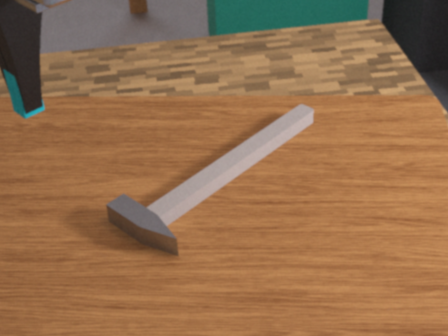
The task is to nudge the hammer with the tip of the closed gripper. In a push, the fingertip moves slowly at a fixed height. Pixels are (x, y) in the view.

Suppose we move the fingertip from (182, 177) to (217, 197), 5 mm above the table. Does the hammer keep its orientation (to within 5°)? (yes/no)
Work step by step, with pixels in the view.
In the view, it goes mostly right.
The center of mass is at (156, 212). Projected to the push's height, it's at (157, 216).
The push's line passes above the center of mass.
Pushing right, above the center of mass, turns it clockwise.
Answer: no
